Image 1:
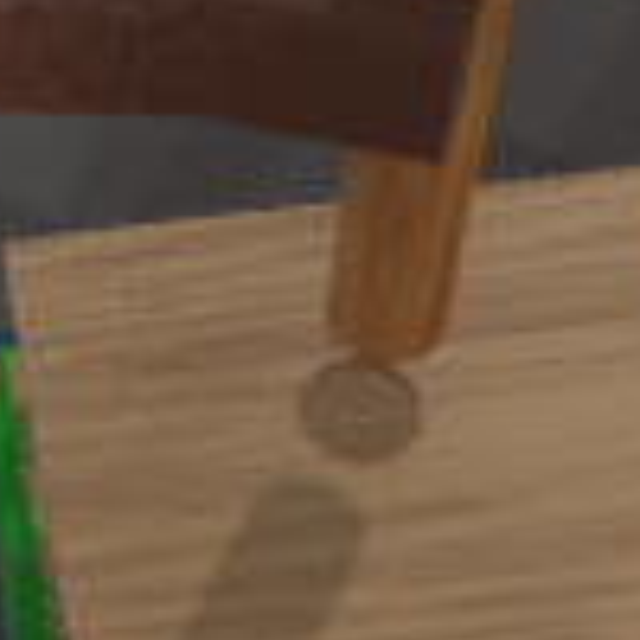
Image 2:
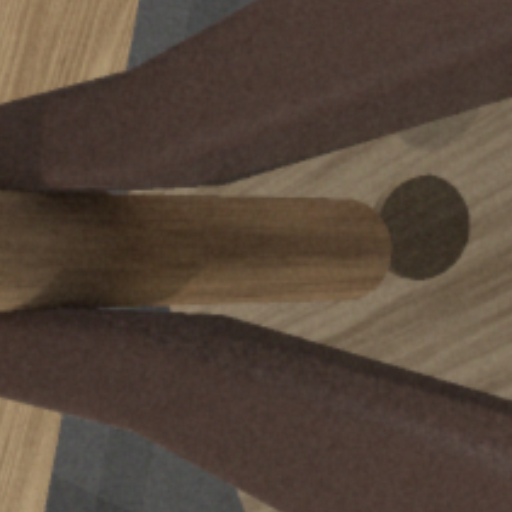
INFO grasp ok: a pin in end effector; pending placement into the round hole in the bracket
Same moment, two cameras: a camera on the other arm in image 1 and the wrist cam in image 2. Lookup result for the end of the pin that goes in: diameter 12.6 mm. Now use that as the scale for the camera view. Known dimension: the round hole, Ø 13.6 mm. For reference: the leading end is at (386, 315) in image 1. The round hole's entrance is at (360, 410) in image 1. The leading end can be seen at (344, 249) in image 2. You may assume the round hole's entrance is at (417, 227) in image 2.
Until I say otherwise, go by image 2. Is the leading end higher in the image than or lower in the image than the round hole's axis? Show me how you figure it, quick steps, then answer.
Leading end at (344, 249), round hole at (417, 227)
Gap along the axis ≈ 13.2 mm
Pushed straight in, it lands at (412, 254)
Its miss has a component of 28.1 px toward the bottom of the picture
Scale that way ≈ 7.87 px/mm
Offset = 28.1 / 7.87 = 3.6 mm
Answer: lower
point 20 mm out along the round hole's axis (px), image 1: (376, 301)
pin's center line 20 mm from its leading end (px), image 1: (407, 189)
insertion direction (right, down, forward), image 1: [0.02, 0.58, 0.82]
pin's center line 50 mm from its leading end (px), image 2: (35, 250)
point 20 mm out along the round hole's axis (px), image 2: (312, 217)
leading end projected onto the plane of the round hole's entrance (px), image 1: (375, 386)
